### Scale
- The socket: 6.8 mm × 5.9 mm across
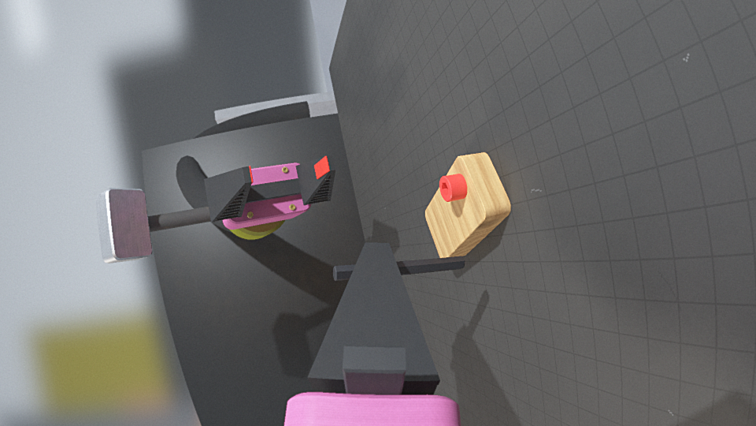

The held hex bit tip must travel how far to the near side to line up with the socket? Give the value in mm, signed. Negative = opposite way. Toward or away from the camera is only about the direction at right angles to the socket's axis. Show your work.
Tip at [461, 262], socket at [444, 189]
Gap along the axis ≈ 0.6 mm
Pushed straight in, it lands at [463, 262]
Its miss has a component of 1.2 px to the near side
Scale that way ≈ 0.99 px/mm
Offset = 1.2 / 0.99 = 1.2 mm
=> -1.2

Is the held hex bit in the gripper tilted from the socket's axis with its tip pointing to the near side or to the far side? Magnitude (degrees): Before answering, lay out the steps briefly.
If it were straight, the held hex bit would be seen about 65° from end-on
It's seen about 58° from end-on
Its rear end leans 65 - 58 = 7° to the near side, so its tip points to the far side
=> 7 degrees to the far side

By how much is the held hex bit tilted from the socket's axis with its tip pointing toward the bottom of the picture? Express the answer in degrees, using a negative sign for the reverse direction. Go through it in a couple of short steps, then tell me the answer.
Tip at [461, 262]
50 mm back along its center line: [350, 272]
If it were straight, that would be at [350, 291]
The difference has a component of 20.1 px toward the top of the picture
At about 2.55 px/mm, that's 20.1 / 2.55 = 7.9 mm
Its rear end leans asin(7.9 / 50) = 9° that way, so its tip points toward the bottom of the picture
=> +9
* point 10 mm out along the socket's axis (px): [424, 193]
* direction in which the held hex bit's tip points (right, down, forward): [0.94, -0.02, 0.35]
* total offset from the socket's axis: 32.9 mm
